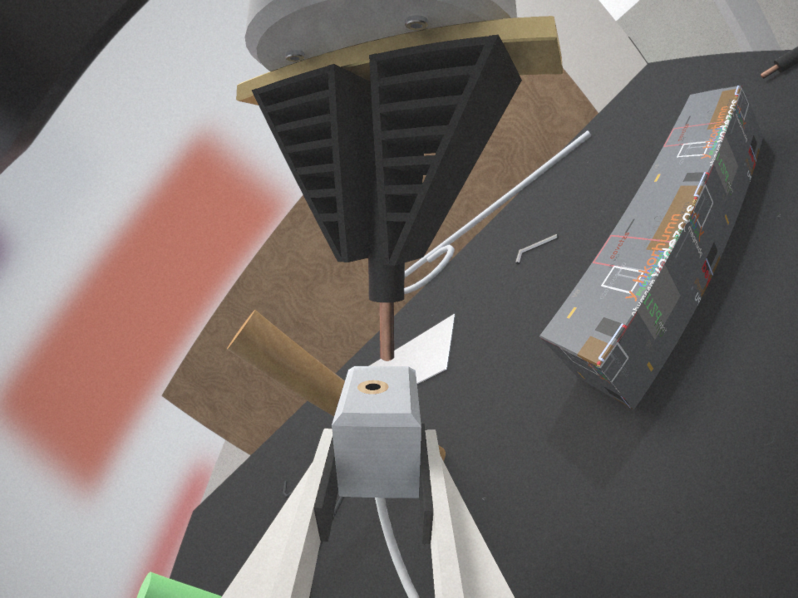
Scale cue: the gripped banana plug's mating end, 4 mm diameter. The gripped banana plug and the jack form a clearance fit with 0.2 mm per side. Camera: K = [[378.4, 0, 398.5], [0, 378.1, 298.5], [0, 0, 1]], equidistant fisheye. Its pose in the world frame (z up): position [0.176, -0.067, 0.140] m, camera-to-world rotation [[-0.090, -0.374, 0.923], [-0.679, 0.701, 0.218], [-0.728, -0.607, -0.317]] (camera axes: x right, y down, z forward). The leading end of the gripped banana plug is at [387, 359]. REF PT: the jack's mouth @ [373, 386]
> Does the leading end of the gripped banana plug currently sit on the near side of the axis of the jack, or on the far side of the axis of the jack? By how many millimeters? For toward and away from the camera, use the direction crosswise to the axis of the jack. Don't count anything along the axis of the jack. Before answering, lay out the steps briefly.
Tip at [387, 359], jack at [373, 386]
Gap along the axis ≈ 6.3 mm
Pushed straight in, it lands at [387, 379]
Its miss has a component of 7.5 px to the far side
Scale that way ≈ 1.51 px/mm
Offset = 7.5 / 1.51 = 5.0 mm
=> Far side, 5.0 mm

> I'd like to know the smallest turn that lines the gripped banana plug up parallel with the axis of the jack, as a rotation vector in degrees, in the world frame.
[0, 0, 0]

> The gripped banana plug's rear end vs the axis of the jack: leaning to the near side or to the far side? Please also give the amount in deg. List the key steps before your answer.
If it were straight, the gripped banana plug would be seen about 68° from end-on
It's seen about 67° from end-on
Its rear end leans 68 - 67 = 1° to the near side, so its tip points to the far side
=> Near side, 1°

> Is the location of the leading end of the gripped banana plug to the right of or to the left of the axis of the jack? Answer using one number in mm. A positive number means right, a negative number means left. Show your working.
Tip at [387, 359], jack at [373, 386]
Gap along the axis ≈ 6.3 mm
Pushed straight in, it lands at [387, 379]
Its miss has a component of 14.8 px right
Scale that way ≈ 3.48 px/mm
Offset = 14.8 / 3.48 = 4.3 mm
=> 4.3

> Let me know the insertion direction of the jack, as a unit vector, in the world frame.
[-0.15, 0.73, -0.66]

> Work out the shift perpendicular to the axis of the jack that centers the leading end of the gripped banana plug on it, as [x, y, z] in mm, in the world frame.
[-4.8, 2.4, 3.8]

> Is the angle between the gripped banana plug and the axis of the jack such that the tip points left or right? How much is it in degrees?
0°

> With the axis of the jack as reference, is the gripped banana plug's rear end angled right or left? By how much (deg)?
0°

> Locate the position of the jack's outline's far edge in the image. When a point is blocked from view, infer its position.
[373, 383]

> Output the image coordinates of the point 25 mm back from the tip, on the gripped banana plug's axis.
[386, 273]

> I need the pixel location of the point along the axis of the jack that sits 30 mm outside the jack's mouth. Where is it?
[370, 281]

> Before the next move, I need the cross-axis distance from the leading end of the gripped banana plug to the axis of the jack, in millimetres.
6.5 mm
